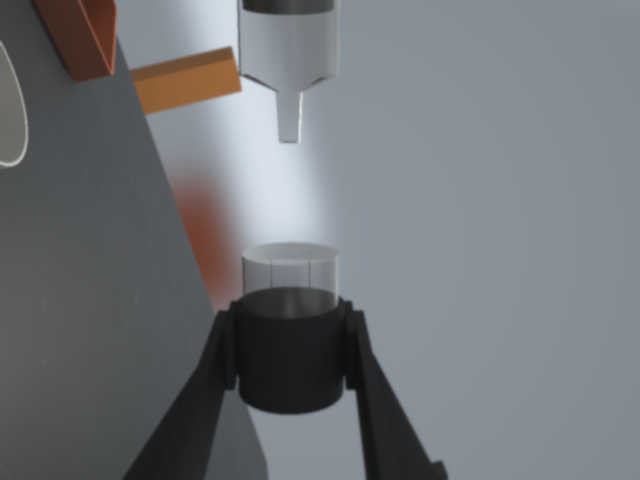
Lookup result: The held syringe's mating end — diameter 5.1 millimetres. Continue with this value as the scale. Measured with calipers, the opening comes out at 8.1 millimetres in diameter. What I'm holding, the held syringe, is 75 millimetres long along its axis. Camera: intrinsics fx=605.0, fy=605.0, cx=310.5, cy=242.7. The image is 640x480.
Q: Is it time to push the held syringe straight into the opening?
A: Yes. It's lined up and straight, so slide it straight in.
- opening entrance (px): x=290, y=252
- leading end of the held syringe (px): x=289, y=142
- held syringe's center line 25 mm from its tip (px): x=288, y=7
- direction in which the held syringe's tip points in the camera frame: [0.00, 0.97, 0.22]
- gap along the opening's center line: 22.4 mm
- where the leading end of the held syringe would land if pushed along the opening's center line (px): x=290, y=252
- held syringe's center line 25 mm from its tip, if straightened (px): x=288, y=7
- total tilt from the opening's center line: 0°
